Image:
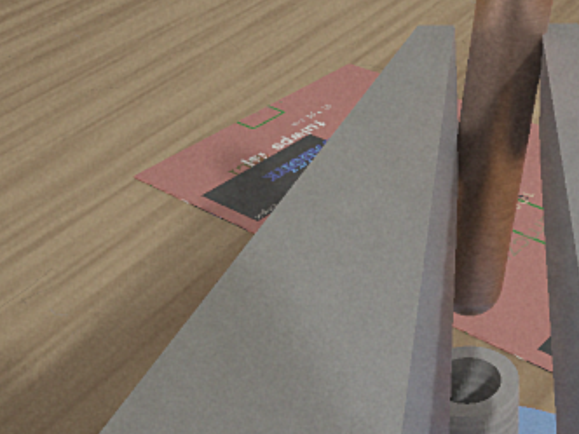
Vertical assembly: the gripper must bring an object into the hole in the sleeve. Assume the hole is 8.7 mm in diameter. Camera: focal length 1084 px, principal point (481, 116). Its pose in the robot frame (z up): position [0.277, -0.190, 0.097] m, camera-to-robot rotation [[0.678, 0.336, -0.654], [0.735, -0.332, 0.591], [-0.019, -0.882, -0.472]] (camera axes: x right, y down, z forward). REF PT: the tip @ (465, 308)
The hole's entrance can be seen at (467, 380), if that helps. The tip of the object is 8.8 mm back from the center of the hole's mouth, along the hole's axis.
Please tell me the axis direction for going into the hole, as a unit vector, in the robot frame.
[0.00, 0.00, -1.00]
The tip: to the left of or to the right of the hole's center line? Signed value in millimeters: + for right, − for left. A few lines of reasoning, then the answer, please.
Tip at (465, 308), hole at (467, 380)
Gap along the axis ≈ 8.8 mm
Pushed straight in, it lands at (467, 361)
Its miss has a component of 0.7 px right
Scale that way ≈ 7.75 px/mm
Offset = 0.7 / 7.75 = 0.1 mm
Answer: +0.1
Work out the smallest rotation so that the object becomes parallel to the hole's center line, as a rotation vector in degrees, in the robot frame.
[6, -6, 0]
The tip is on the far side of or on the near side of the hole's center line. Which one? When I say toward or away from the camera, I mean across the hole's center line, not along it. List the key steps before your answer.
Tip at (465, 308), hole at (467, 380)
Gap along the axis ≈ 8.8 mm
Pushed straight in, it lands at (467, 361)
Its miss has a component of 18.3 px to the far side
Scale that way ≈ 5.25 px/mm
Offset = 18.3 / 5.25 = 3.5 mm
Answer: Far side
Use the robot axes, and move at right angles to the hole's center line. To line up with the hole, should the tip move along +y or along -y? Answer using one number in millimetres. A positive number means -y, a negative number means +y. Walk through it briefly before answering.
Move right ≈ -0.1 mm, along [0.65, 0.76, 0.00]
Move to the far side ≈ -3.5 mm, along [-0.76, 0.65, 0.00]
y: -0.1 × 0.76 + -3.5 × 0.65 = -2.4 mm
Answer: +2.4
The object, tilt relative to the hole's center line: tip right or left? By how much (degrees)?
Left, 9°
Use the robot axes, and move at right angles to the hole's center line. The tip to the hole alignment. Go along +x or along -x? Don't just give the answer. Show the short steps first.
Move right ≈ -0.1 mm, along [0.65, 0.76, 0.00]
Move to the far side ≈ -3.5 mm, along [-0.76, 0.65, 0.00]
x: -0.1 × 0.65 + -3.5 × -0.76 = 2.6 mm
Answer: +x
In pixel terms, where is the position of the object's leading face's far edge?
(465, 298)
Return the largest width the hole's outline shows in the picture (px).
68 px
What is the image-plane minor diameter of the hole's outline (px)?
46 px
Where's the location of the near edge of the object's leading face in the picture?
(466, 317)
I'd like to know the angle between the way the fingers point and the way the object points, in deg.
89°
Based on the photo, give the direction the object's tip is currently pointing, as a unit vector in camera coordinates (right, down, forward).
[-0.13, 0.87, 0.48]
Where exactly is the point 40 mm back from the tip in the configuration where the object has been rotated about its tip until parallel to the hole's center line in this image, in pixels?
(456, 16)
